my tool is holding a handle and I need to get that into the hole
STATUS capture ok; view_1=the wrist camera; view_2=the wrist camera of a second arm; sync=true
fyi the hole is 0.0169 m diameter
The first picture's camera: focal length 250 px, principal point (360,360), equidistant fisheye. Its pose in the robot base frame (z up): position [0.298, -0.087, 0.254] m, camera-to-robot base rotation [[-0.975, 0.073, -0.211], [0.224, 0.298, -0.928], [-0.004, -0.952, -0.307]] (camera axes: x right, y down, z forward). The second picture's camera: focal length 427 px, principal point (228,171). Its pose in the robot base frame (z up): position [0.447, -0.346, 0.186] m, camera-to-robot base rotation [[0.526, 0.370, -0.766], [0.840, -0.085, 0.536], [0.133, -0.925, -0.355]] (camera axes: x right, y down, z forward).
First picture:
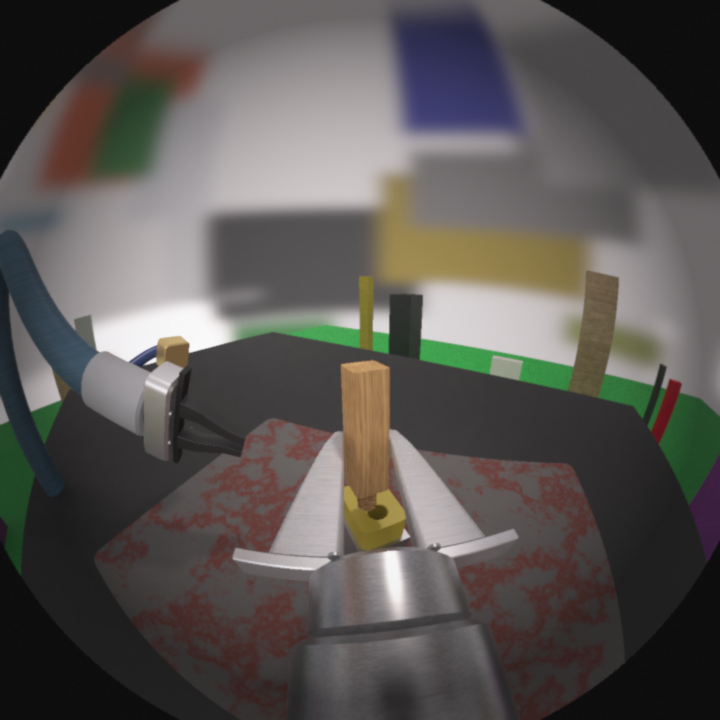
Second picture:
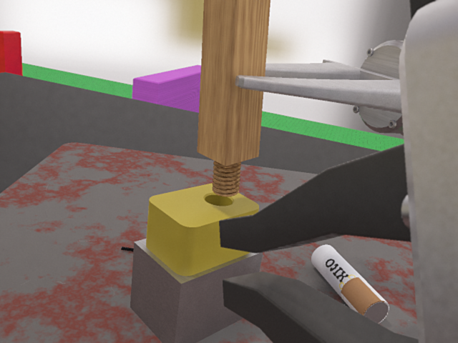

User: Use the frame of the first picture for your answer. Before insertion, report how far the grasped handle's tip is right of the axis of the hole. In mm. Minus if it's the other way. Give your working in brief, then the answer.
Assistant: Leading end at (366,504), hole at (377,511)
Gap along the axis ≈ 9.5 mm
Pushed straight in, it lands at (366,511)
Its miss has a component of 10.7 px left
Scale that way ≈ 1.2 px/mm
Offset = 10.7 / 1.2 = 8.9 mm
Answer: -8.9
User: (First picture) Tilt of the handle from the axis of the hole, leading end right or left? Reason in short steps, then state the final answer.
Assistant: Leading end at (366,504)
50 mm back along its center line: (366,456)
If it were straight, that would be at (367,460)
The difference has a component of 1.9 px left
At about 1.43 px/mm, that's 1.9 / 1.43 = 1.3 mm
Its back end leans asin(1.3 / 50) = 1° that way, so its leading end points right
Answer: Right
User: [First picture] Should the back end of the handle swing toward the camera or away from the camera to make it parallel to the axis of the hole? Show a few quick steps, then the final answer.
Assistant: If it were straight, the handle would be seen about 39° from end-on
It's seen about 44° from end-on
Its back end leans 44 - 39 = 5° away from the camera, so its leading end points toward the camera
Answer: Toward
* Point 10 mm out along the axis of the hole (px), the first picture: (378,504)
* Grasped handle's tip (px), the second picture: (225,191)
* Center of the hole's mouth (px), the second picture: (218,199)
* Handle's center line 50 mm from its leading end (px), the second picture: (230,106)
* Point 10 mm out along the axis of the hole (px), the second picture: (220,183)
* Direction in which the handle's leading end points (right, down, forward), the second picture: [-0.06, 0.91, 0.40]
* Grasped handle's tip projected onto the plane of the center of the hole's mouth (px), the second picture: (223,205)
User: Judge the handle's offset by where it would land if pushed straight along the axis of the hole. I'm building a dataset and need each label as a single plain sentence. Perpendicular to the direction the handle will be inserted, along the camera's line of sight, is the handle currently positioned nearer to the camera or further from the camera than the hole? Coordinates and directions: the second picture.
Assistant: It is positioned nearer to the camera.
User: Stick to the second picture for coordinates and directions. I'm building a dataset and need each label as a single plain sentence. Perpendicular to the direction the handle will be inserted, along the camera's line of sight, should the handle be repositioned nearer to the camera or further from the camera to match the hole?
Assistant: It should be repositioned further from the camera.
